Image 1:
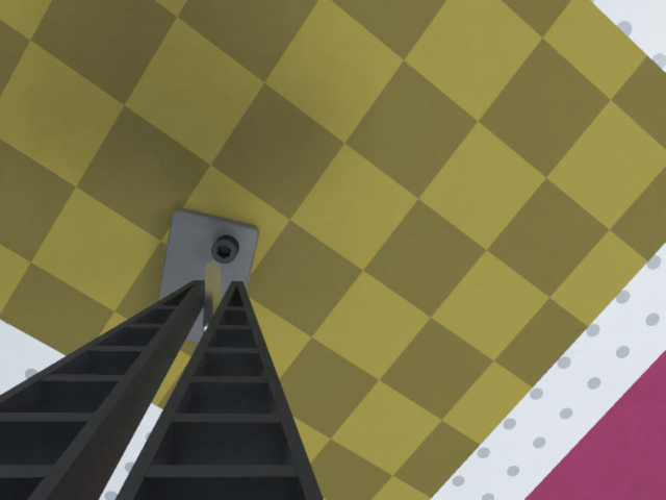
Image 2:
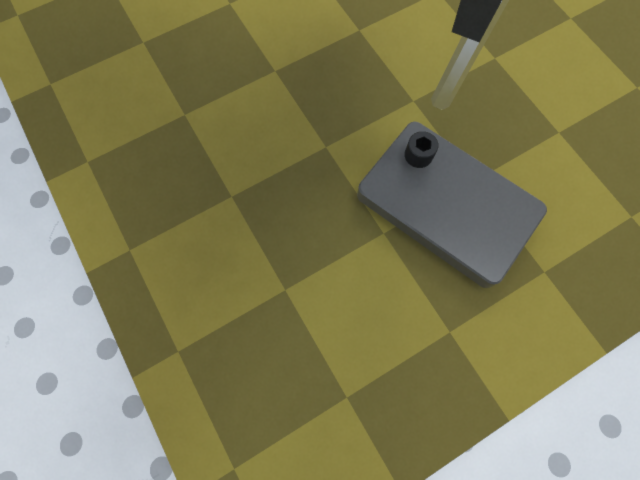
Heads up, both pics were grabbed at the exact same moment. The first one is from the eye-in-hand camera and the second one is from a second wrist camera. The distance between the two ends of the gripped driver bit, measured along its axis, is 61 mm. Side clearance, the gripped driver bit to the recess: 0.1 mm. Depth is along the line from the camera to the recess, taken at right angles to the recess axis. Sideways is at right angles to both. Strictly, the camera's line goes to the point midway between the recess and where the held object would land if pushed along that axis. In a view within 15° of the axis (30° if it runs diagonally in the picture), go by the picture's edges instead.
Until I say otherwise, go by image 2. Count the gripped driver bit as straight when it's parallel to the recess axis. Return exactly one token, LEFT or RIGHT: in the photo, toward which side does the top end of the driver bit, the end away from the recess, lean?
RIGHT

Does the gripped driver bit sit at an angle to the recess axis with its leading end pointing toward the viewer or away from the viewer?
toward

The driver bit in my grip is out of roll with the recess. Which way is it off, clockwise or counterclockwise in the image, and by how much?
Counterclockwise, by 12°.

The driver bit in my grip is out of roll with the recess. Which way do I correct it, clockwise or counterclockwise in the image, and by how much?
Clockwise, by 12°.

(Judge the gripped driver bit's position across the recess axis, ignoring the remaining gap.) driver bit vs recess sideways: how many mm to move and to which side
0.7 mm, right

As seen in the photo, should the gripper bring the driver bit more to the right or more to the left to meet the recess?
It should bring it more to the right.
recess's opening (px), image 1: (223, 251)
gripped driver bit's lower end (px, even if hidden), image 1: (212, 267)
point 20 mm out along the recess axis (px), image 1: (216, 262)
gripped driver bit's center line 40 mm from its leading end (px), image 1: (213, 304)
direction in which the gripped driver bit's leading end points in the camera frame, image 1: [-0.24, -0.32, 0.92]
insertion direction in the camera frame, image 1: [-0.05, -0.26, 0.96]
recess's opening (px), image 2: (423, 144)
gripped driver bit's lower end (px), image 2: (439, 103)
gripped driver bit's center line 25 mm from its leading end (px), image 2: (468, 48)
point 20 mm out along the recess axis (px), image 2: (435, 118)
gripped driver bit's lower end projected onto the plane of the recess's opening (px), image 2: (422, 143)
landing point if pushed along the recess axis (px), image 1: (224, 250)
